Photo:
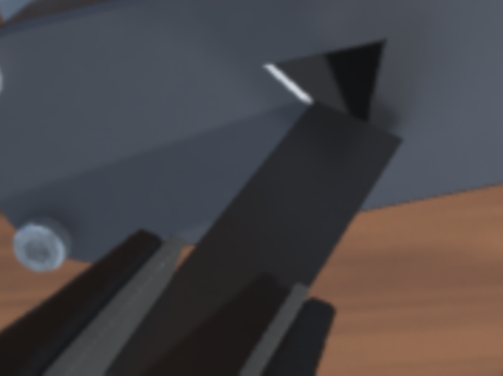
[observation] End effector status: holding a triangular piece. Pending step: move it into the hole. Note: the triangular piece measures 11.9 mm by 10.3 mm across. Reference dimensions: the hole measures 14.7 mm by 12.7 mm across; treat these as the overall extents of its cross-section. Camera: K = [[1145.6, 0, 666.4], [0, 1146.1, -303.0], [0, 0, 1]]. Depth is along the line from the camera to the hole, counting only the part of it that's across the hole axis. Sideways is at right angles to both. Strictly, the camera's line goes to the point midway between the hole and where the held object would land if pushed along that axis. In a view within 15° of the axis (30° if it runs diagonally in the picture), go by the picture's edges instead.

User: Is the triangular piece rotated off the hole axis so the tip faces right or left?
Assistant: Right
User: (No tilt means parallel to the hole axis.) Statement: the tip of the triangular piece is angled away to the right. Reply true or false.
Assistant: true
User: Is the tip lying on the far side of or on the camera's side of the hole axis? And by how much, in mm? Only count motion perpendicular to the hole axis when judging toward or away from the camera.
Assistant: Far side, 5 mm
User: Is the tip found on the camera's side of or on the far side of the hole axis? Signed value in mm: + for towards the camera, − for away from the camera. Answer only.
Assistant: -5
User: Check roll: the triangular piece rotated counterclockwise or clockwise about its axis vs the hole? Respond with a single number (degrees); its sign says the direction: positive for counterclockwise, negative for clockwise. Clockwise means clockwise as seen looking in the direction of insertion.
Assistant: -37
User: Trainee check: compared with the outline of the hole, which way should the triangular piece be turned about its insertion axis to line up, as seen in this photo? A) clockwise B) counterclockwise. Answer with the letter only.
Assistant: B
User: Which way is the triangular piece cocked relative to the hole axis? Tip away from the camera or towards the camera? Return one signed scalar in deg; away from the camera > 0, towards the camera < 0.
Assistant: 0
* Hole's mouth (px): [337, 85]
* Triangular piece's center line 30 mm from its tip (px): [227, 316]
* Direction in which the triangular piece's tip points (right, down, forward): [0.13, -0.19, 0.97]
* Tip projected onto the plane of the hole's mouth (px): [355, 134]
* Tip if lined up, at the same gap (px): [333, 92]
